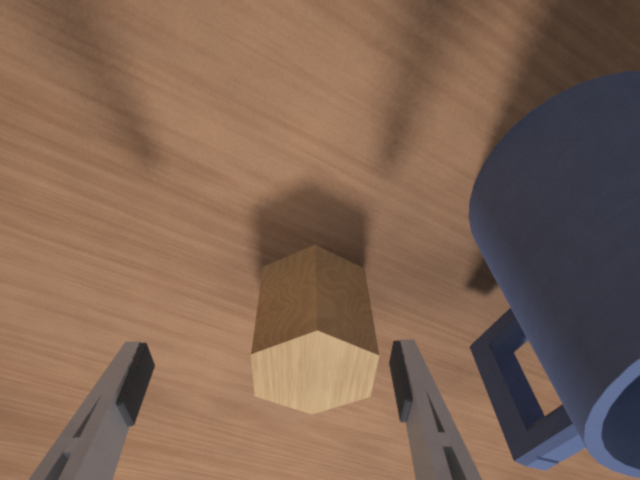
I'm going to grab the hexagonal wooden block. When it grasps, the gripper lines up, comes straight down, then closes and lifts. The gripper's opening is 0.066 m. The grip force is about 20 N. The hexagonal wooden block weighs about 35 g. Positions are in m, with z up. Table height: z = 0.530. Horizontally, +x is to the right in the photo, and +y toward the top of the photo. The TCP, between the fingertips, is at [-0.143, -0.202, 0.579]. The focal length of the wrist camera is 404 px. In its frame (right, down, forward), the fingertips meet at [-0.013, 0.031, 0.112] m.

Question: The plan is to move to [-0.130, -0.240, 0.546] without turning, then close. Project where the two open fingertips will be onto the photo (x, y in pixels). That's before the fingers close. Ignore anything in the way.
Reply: [236, 343] and [401, 341]

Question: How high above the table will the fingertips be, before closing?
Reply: 0.016 m

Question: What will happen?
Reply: It's held firmly, and lifts cleanly.
